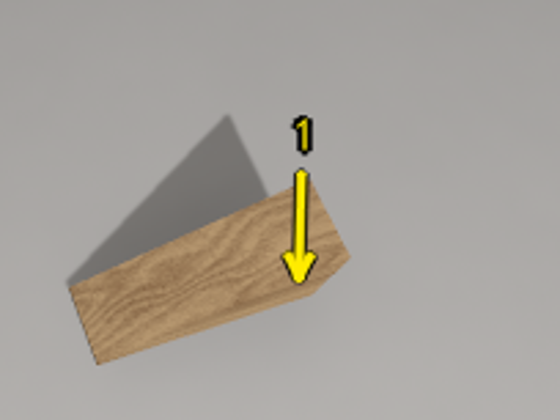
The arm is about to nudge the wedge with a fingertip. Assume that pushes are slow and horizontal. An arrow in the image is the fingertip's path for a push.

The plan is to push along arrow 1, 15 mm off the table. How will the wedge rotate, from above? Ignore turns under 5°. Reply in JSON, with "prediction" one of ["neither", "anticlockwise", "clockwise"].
{"prediction": "clockwise"}
